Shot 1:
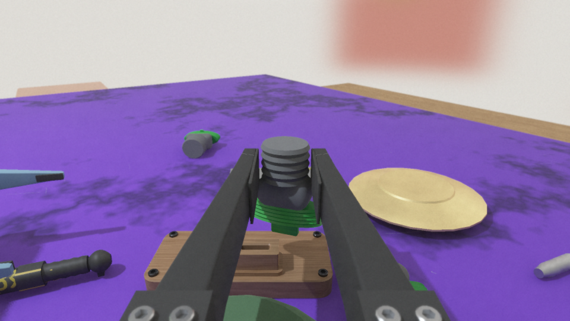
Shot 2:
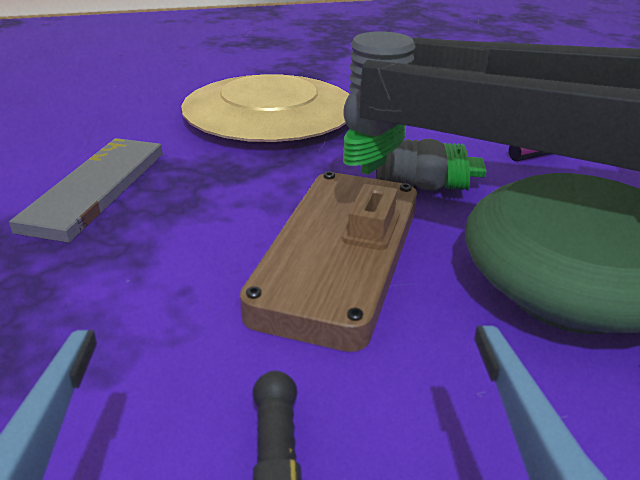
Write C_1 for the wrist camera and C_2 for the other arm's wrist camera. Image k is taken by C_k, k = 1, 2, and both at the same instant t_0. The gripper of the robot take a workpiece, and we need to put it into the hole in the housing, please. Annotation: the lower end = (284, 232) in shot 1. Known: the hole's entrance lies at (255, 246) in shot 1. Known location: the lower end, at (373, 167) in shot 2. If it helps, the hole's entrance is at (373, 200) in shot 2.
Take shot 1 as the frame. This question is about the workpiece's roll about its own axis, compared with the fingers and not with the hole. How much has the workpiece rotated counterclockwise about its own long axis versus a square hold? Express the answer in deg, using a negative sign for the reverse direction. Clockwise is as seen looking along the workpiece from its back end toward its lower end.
-18
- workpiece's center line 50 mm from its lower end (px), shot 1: (285, 145)
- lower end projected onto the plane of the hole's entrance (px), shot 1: (284, 241)
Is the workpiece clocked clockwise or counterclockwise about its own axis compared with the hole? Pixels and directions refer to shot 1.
clockwise
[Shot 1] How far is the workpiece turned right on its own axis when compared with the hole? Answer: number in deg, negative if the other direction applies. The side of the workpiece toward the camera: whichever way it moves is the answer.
-18
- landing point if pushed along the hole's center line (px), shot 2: (372, 180)
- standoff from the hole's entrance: 6.3 mm
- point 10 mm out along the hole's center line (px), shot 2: (375, 178)
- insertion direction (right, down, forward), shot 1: [0.00, 0.93, 0.38]
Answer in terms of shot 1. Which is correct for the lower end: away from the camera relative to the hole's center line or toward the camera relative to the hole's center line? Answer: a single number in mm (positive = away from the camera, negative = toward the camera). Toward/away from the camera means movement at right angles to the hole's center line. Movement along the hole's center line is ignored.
+3.3
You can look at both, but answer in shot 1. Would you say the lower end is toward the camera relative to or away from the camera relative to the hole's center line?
away
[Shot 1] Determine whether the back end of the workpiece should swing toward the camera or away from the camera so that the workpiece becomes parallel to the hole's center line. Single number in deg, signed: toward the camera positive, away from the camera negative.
0
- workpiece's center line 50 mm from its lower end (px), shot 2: (383, 43)
